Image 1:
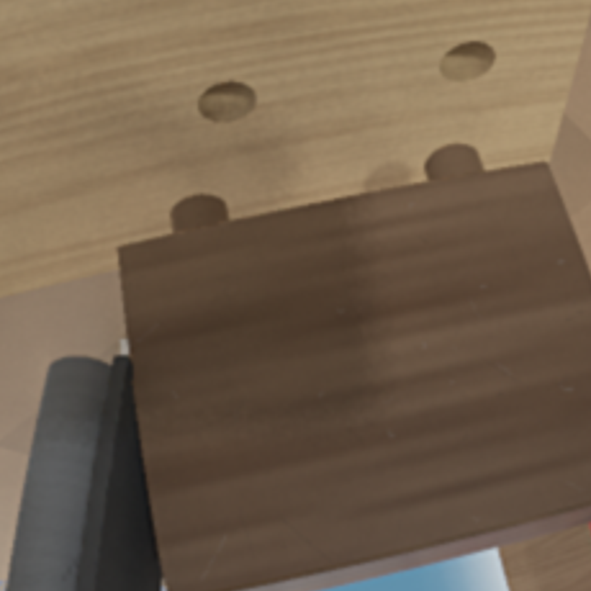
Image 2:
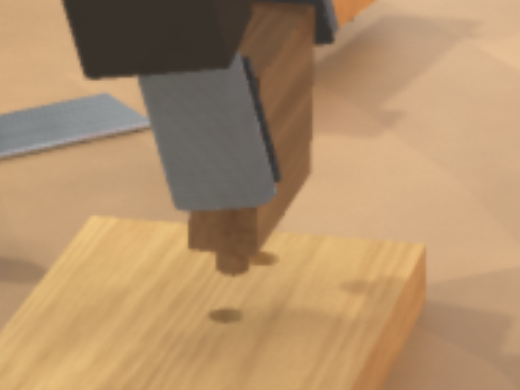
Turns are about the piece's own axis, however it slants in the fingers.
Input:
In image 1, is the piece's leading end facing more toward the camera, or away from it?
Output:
Away
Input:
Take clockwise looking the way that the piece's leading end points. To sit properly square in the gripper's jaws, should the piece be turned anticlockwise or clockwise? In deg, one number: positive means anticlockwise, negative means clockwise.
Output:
+1
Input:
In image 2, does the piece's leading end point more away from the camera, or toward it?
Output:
Away
